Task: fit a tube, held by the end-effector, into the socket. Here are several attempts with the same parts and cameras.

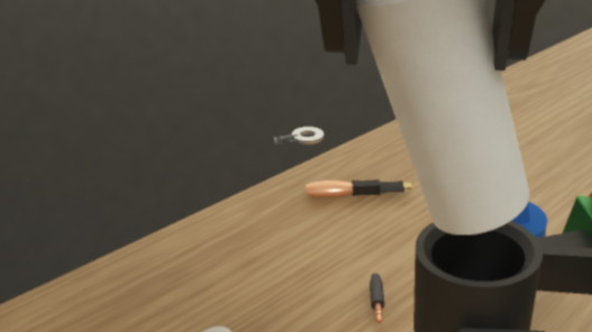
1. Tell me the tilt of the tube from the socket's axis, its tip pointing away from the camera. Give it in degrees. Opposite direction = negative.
3.2
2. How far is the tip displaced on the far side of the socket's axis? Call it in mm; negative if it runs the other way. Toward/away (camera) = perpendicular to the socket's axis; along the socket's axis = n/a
-3
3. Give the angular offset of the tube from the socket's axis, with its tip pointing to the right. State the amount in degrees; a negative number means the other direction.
18.1
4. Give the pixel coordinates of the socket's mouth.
(478, 247)
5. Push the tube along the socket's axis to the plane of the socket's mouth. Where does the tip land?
(475, 254)
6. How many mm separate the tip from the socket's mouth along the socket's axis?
15 mm

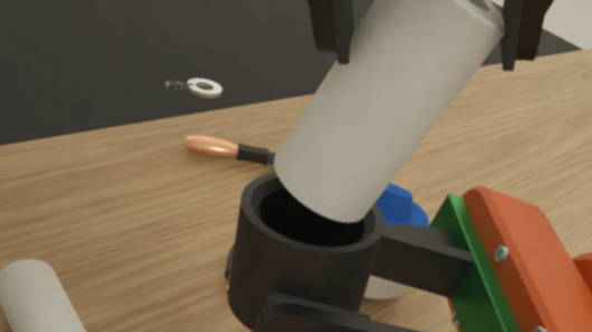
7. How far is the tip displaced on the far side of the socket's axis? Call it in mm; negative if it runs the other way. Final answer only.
4
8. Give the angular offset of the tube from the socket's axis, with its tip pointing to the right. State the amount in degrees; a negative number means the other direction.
-19.2
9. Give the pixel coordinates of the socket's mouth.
(315, 209)
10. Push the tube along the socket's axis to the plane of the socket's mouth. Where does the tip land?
(318, 200)
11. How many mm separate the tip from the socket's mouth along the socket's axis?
4 mm
